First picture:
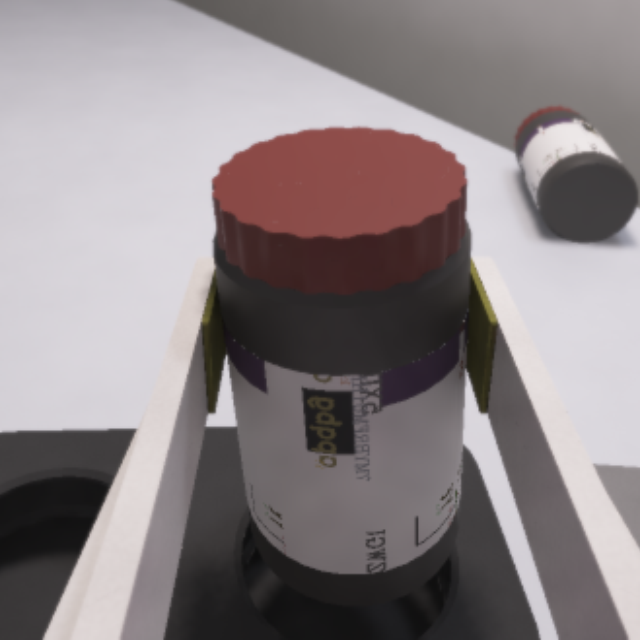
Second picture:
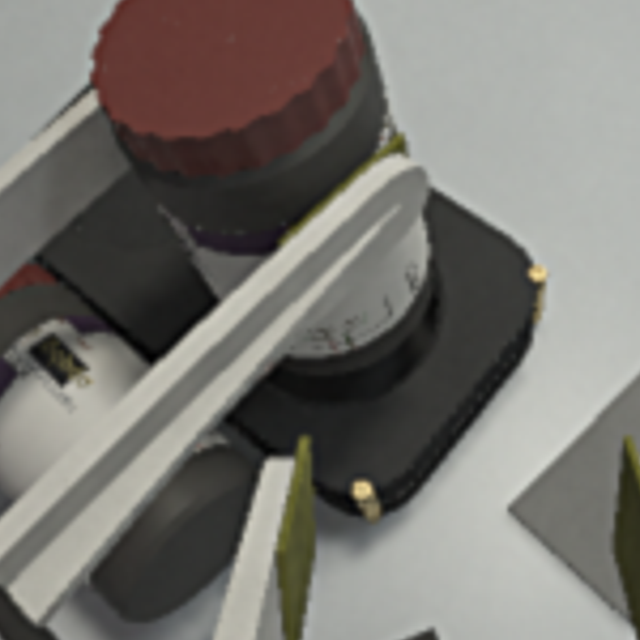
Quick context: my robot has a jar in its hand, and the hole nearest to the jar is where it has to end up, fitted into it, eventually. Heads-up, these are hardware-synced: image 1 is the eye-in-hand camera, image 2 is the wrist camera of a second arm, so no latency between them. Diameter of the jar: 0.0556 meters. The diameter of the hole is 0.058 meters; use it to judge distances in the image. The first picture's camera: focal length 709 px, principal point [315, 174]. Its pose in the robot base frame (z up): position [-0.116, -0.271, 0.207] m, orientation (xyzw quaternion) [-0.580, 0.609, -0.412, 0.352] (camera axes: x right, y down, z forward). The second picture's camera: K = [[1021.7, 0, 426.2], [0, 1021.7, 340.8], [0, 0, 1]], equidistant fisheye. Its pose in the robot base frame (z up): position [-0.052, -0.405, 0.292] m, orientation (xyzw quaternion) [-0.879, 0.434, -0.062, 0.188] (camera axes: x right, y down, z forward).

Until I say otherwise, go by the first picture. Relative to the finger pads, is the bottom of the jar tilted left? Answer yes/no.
no
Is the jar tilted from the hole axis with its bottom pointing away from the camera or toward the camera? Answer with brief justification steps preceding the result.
Bottom at [354, 510]
50 mm back along its center line: [347, 364]
If it were straight, that would be at [369, 362]
The difference has a component of 4.4 px toward the camera
At about 2.7 px/mm, that's 4.4 / 2.7 = 1.6 mm
Its rear end leans asin(1.6 / 50) = 2° that way, so its bottom points away from the camera
So: away
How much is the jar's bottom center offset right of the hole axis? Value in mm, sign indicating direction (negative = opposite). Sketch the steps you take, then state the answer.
Bottom at [354, 510], hole at [346, 547]
Gap along the axis ≈ 14.0 mm
Pushed straight in, it lands at [350, 545]
Its miss has a component of 3.7 px right
Scale that way ≈ 3.63 px/mm
Offset = 3.7 / 3.63 = 1.0 mm
So: 1.0
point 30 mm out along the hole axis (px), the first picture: [354, 468]
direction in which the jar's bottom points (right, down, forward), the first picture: [0.06, 0.90, 0.43]
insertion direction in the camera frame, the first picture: [-0.05, 0.91, 0.41]
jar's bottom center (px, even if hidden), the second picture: [333, 284]
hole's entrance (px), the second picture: [335, 304]
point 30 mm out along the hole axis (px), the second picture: [320, 255]
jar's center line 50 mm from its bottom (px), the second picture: [284, 178]
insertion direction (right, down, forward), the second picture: [0.06, 0.38, 0.92]
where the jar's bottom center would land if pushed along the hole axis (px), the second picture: [340, 305]
